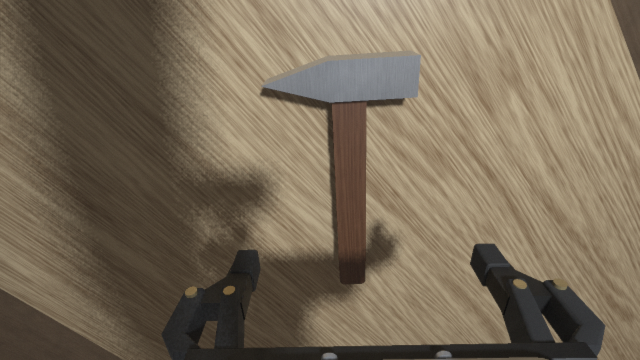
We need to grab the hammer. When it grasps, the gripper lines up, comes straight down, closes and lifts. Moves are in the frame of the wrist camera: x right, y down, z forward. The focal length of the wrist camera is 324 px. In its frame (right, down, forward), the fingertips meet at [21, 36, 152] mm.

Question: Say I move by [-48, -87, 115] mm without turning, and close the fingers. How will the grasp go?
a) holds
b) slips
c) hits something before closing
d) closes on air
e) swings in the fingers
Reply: c

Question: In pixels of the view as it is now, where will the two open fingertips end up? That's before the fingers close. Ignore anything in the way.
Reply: [227, 121] and [347, 116]

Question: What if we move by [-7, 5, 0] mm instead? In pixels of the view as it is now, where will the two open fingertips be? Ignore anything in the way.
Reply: [243, 270] and [455, 265]

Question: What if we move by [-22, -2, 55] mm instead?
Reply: [241, 236] and [397, 232]
